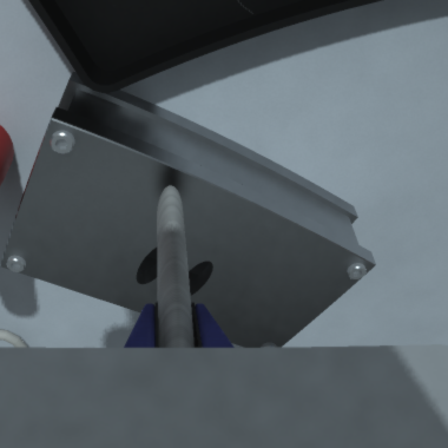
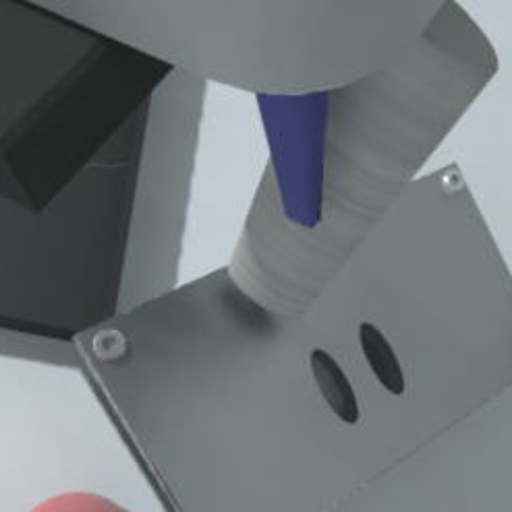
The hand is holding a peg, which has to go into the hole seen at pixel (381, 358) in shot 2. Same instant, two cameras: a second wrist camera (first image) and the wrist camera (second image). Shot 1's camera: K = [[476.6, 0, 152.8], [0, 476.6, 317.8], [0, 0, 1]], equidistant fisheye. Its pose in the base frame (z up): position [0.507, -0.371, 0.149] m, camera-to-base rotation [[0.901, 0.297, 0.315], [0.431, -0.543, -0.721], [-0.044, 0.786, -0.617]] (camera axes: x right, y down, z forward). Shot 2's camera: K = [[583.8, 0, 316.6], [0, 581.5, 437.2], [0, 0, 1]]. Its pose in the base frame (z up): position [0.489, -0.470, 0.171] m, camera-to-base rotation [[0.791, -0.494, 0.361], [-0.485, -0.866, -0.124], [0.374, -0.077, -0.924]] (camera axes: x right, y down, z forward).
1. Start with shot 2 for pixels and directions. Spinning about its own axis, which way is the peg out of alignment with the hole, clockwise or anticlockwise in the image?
It's out anticlockwise.
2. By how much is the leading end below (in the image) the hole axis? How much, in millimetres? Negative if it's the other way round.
-11.4
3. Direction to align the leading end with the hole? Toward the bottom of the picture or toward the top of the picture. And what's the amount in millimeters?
11.4 mm down
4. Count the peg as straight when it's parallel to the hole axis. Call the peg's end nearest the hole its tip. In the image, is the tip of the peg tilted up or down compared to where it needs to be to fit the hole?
down
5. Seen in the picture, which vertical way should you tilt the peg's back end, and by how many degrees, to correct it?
Down, 5°
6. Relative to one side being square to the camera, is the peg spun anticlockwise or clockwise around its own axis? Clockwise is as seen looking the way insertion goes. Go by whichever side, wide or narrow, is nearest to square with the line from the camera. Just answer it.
clockwise
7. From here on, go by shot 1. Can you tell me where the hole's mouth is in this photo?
(194, 280)
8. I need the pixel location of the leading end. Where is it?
(169, 215)
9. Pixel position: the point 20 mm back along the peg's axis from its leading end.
(171, 258)
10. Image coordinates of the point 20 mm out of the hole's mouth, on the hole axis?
(195, 325)
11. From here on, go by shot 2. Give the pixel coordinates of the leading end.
(265, 292)
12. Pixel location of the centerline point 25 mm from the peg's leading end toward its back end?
(294, 241)
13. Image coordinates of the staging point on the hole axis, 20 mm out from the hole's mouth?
(422, 341)
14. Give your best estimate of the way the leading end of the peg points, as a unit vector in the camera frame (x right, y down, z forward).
[-0.31, 0.17, 0.93]
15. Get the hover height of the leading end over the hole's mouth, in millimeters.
7.5
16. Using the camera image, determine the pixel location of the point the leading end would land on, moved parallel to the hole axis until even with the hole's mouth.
(256, 302)
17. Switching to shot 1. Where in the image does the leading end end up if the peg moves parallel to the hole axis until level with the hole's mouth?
(170, 199)
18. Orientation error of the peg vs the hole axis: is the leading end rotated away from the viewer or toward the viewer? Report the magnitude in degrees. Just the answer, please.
6° away
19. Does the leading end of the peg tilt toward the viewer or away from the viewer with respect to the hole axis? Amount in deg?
6° away
